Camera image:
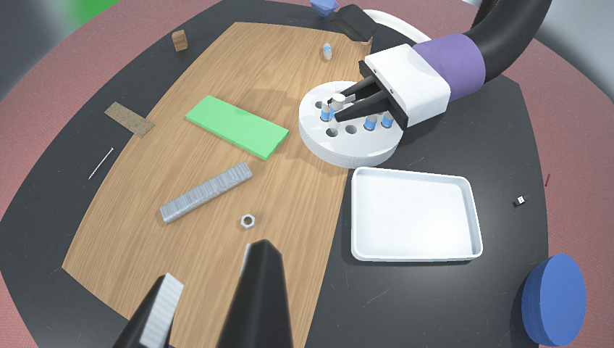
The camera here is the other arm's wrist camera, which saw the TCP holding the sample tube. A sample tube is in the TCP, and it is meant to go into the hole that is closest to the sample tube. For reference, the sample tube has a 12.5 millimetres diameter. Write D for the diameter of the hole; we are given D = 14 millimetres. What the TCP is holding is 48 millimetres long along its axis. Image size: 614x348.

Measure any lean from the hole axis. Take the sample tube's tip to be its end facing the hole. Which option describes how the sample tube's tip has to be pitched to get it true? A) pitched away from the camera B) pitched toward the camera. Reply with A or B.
A
